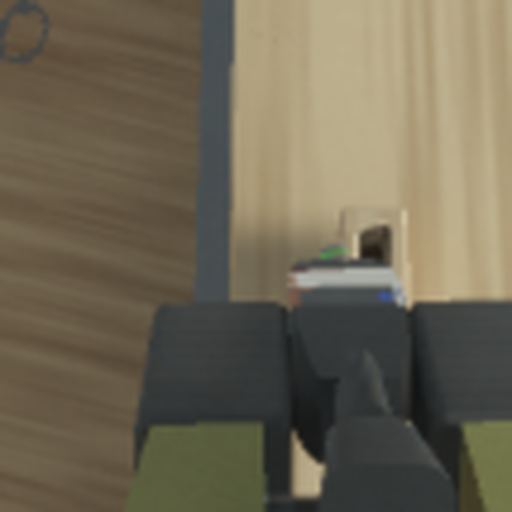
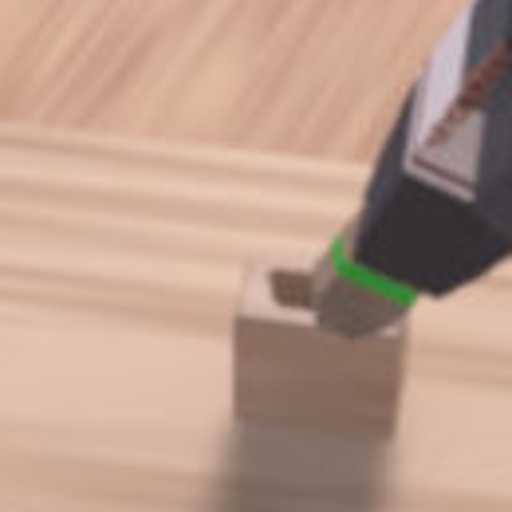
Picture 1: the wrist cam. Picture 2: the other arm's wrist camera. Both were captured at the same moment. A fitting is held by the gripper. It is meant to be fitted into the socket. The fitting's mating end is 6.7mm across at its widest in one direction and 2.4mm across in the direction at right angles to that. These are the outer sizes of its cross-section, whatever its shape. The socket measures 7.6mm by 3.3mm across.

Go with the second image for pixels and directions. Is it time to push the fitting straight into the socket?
Not yet. Tilt the fitting's tail end 25.9° left and 4.6° to the far side, pivoting on its leading end. Shift the fitting 0.8 mm left and 4.7 mm to the far side. Then slide it straight in.
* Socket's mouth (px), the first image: [375, 260]
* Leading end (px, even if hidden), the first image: [331, 268]
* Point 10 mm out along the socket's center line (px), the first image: [385, 236]
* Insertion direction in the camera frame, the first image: [-0.02, 0.38, 0.92]
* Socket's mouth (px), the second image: [324, 292]
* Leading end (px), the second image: [334, 326]
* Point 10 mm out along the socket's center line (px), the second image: [328, 180]
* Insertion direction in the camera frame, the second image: [-0.03, 0.73, 0.68]
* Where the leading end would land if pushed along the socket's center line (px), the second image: [333, 345]
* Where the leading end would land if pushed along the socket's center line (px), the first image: [330, 272]
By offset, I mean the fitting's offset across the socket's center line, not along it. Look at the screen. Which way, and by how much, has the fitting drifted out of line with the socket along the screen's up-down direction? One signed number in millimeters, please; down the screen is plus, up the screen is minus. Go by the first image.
+1.3 mm
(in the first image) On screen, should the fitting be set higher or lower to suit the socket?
higher
